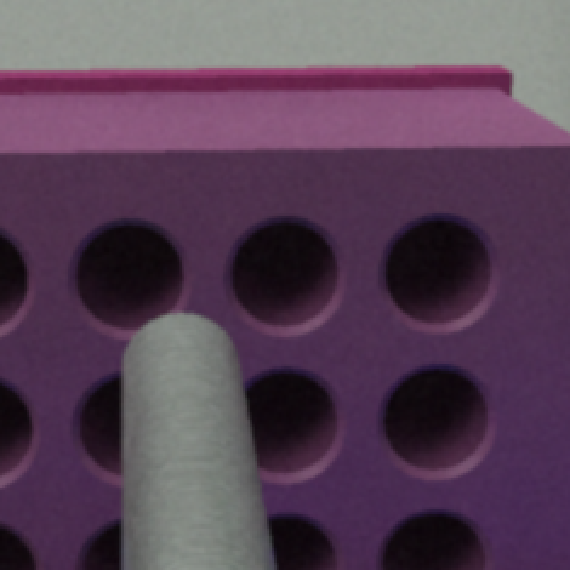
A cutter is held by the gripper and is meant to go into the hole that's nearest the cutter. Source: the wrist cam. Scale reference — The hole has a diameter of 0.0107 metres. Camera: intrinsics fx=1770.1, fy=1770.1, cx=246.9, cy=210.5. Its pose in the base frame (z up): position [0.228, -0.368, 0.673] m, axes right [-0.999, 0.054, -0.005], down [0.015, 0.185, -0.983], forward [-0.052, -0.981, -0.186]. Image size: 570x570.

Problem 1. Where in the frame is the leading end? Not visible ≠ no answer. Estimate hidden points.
[180, 364]

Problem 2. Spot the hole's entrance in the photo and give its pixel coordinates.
[129, 279]

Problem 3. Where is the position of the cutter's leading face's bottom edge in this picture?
[180, 407]

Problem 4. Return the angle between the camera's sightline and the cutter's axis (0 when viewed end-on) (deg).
21 deg

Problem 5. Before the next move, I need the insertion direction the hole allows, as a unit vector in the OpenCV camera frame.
[-0.05, -0.19, 0.98]

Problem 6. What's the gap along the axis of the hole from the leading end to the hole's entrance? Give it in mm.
Can't tell exactly from nearly end-on: roughly 40 to 59 mm. A look from the side would settle it.

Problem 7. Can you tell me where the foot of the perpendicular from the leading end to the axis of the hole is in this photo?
[123, 406]

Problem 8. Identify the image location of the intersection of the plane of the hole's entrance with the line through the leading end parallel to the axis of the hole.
[173, 246]

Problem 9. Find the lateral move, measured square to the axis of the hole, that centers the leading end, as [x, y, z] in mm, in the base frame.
[4.3, 0.0, -3.2]

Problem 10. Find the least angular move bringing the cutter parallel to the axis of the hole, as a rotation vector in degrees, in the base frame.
[6, 0, -1]

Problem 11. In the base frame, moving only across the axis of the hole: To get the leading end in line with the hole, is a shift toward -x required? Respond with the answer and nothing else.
No

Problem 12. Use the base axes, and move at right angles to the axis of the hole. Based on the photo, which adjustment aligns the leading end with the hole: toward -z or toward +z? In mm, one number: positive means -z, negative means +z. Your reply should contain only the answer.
3

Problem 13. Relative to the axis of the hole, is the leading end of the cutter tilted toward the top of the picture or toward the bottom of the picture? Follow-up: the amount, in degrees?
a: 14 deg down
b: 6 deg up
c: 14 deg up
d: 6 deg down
b

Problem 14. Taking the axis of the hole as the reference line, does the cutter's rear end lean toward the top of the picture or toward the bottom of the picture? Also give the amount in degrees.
Down, 6 deg

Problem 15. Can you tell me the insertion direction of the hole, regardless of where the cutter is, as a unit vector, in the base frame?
[0.00, -1.00, 0.00]

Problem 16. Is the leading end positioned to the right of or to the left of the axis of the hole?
Right

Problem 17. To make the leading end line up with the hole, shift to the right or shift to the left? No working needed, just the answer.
Left

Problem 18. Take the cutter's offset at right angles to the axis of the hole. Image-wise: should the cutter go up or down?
Down
